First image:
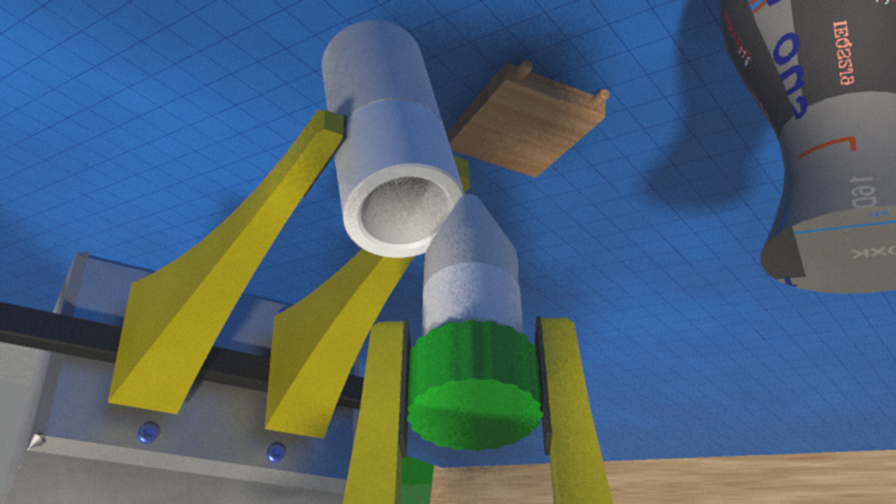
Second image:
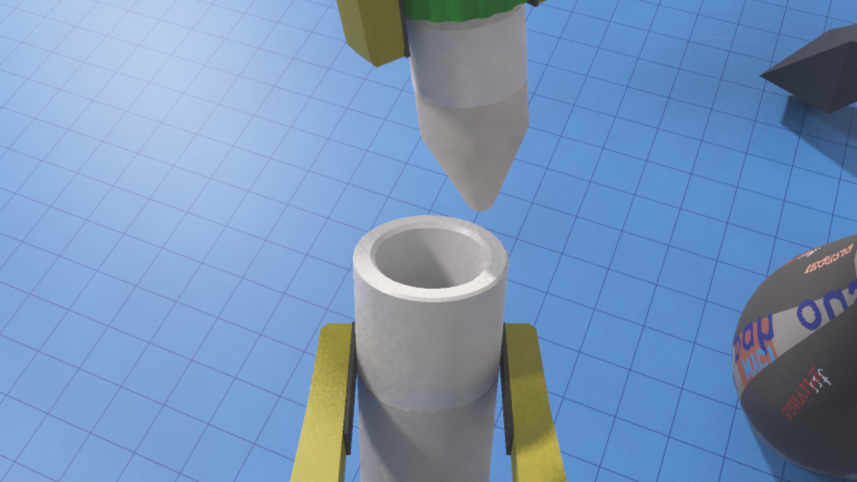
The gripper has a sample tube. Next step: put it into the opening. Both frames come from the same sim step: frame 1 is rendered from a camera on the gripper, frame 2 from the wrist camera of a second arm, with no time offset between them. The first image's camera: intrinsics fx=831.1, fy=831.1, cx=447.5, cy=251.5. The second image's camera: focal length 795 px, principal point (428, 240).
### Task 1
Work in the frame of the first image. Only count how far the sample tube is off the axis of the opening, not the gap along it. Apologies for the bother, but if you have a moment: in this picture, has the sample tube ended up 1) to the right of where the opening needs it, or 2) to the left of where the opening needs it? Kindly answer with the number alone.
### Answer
1
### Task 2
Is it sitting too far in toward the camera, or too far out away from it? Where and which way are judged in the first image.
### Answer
Too far in toward the camera
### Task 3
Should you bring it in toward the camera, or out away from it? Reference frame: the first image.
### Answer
Out away from it
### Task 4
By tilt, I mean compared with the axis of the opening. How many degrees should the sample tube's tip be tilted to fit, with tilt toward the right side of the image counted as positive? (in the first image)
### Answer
-11°
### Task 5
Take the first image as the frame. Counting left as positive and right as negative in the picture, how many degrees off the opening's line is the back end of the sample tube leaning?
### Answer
11°
